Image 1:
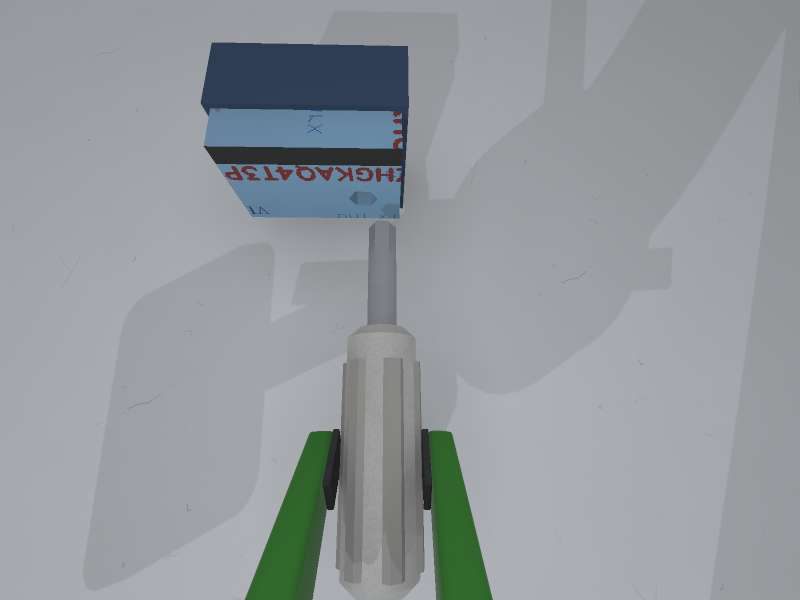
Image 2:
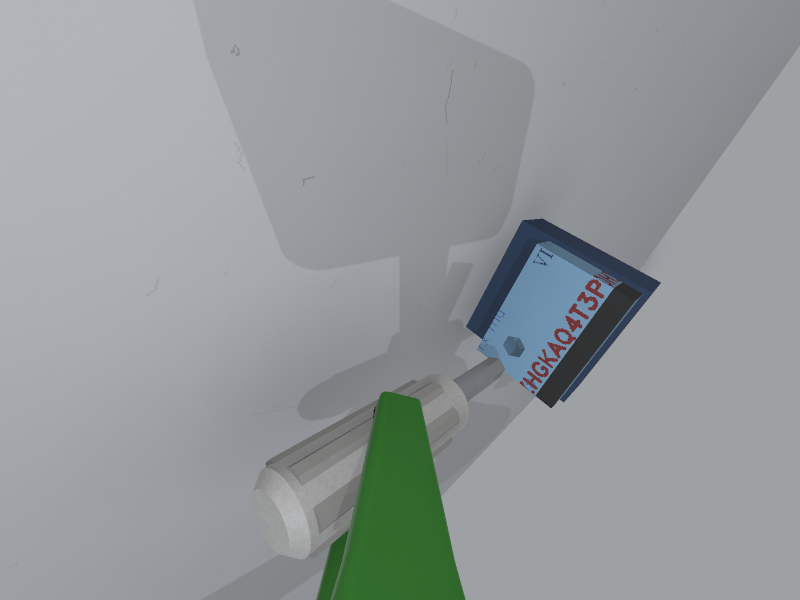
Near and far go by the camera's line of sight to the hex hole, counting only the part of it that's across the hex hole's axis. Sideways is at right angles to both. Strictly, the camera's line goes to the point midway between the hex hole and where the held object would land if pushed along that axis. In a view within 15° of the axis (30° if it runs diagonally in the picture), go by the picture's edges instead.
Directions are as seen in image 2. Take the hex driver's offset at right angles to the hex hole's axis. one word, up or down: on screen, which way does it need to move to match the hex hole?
up

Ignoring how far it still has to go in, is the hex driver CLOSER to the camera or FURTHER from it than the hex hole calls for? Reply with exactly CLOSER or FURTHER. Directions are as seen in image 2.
FURTHER
